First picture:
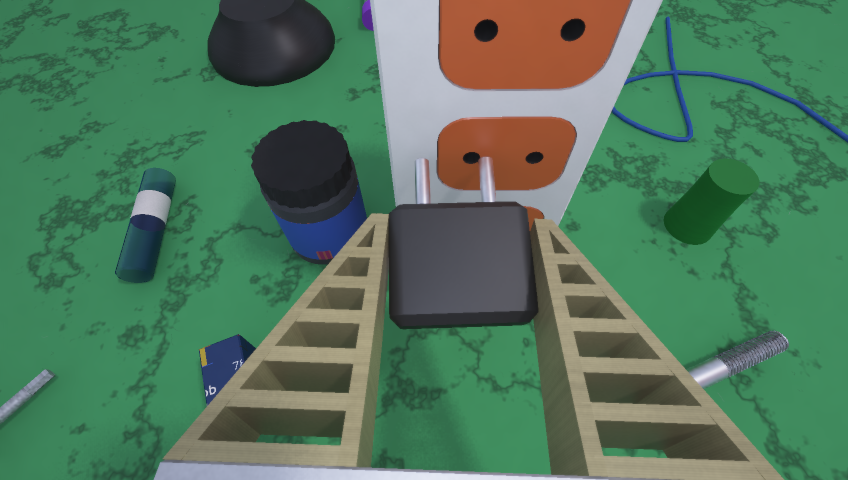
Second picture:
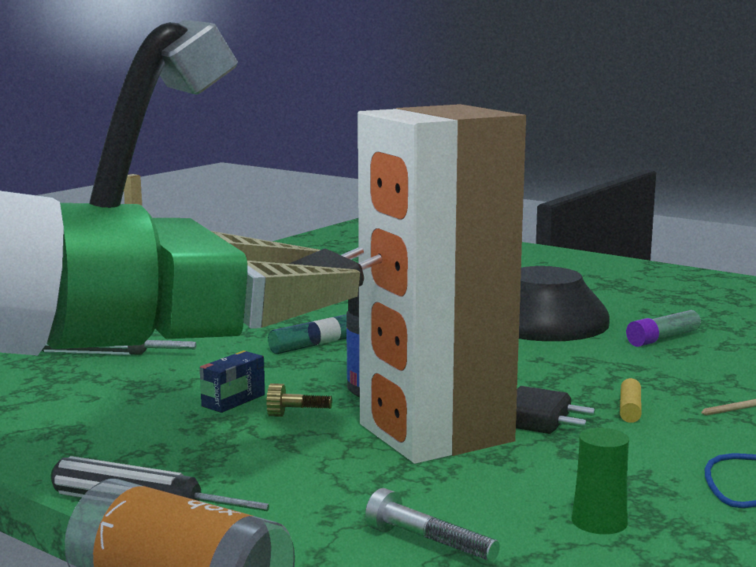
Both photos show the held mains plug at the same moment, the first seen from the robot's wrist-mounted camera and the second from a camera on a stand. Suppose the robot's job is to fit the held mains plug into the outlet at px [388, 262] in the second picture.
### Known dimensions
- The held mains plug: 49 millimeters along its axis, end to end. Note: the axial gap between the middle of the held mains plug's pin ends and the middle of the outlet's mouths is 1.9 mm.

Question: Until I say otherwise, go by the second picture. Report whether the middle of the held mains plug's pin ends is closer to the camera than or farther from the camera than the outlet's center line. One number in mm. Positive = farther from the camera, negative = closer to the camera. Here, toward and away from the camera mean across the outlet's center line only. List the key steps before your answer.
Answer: The second picture: leading end at [371, 254], outlet at [388, 262]
The first picture: leading end at [453, 159], outlet at [502, 157]
Let g be the gap along the axis, d the offset away from the second picture's camera, and s the offset downward in the second picture
s ≈ -5.4 mm
In the second picture it looks 8.4 mm out along the axis: 0.88 g + 0.47 d = 8.4
In the first picture it looks -14.4 mm across the axis (right is positive): -1.0 d + 0.05 s = -14.4
Solving: g = 2.0 mm, d = 14.1 mm
=> 14.1
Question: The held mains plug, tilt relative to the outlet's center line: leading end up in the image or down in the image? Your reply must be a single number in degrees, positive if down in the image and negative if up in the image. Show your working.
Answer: Leading end at [371, 254]
20 mm back along its center line: [339, 267]
If it were straight, that would be at [337, 258]
The difference has a component of 9.6 px down in the image
At about 1.91 px/mm, that's 9.6 / 1.91 = 5.0 mm
Its back end leans asin(5.0 / 20) = 14° that way, so its leading end points up in the image
=> -14
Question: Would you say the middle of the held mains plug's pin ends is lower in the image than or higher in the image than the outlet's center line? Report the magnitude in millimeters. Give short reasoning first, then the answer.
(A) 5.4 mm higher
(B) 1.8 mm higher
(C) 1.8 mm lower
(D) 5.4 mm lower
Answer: Leading end at [371, 254], outlet at [388, 262]
Gap along the axis ≈ 1.9 mm
Pushed straight in, it lands at [374, 253]
Its miss has a component of 10.3 px up in the image
Scale that way ≈ 1.9 px/mm
Offset = 10.3 / 1.9 = 5.4 mm
=> A
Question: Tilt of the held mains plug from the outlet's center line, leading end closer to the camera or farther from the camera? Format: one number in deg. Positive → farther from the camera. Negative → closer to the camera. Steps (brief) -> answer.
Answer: Leading end at [371, 254]
20 mm back along its center line: [339, 267]
If it were straight, that would be at [337, 258]
The difference has a component of 0.4 px farther from the camera
At about 0.82 px/mm, that's 0.4 / 0.82 = 0.5 mm
Its back end leans asin(0.5 / 20) = 1° that way, so its leading end points closer to the camera
=> -1
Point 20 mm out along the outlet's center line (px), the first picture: [509, 211]
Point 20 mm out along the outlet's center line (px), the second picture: [354, 266]
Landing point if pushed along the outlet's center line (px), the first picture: [453, 154]
